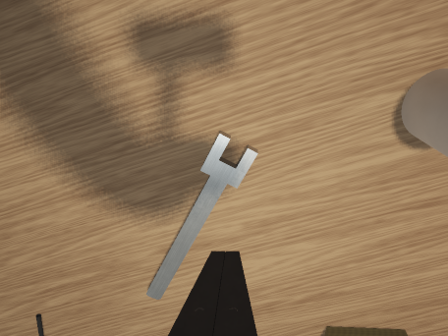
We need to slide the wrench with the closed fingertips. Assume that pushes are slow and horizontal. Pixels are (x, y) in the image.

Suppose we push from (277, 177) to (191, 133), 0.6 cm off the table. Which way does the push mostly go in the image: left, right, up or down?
left

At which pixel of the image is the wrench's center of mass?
(195, 220)

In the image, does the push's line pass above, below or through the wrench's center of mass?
Above it

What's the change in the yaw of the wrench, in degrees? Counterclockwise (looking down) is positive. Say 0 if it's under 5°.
28
